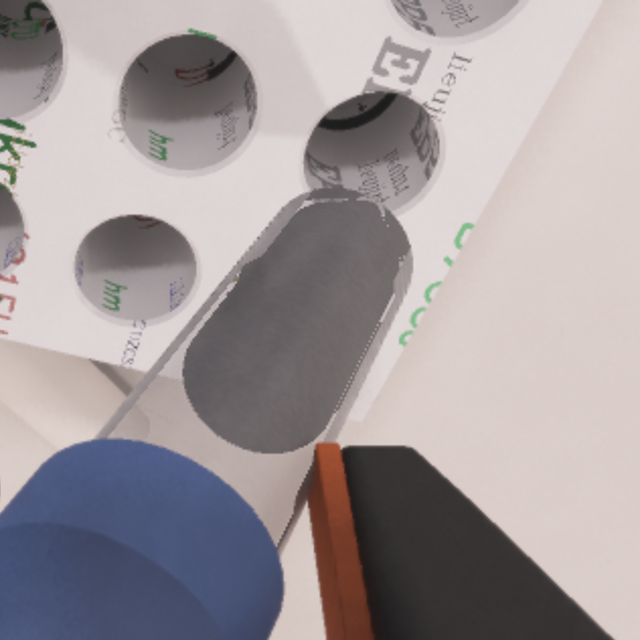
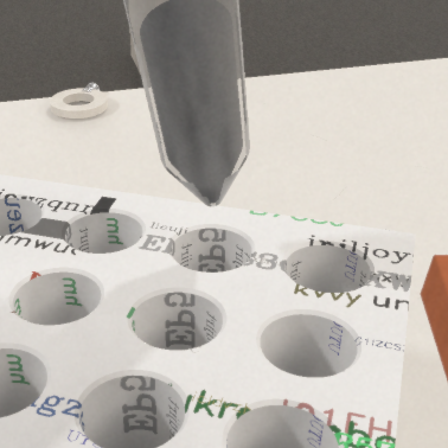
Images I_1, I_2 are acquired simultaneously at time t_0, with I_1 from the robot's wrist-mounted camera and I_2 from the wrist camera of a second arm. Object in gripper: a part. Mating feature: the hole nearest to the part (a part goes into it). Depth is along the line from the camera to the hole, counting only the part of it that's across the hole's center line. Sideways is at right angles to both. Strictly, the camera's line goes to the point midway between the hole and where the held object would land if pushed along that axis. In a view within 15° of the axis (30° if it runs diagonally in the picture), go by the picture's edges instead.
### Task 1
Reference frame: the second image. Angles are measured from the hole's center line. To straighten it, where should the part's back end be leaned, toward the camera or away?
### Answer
It should be leaned away from the camera.
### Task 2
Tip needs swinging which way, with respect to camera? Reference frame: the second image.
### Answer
Toward the camera.
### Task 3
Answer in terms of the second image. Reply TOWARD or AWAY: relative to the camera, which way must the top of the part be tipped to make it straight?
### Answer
AWAY
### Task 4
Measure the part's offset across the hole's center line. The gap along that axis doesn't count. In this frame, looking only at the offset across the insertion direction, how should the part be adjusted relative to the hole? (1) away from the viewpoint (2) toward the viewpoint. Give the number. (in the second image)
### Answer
1
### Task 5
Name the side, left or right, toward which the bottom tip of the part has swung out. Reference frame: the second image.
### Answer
right
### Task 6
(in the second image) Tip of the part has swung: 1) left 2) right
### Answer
2
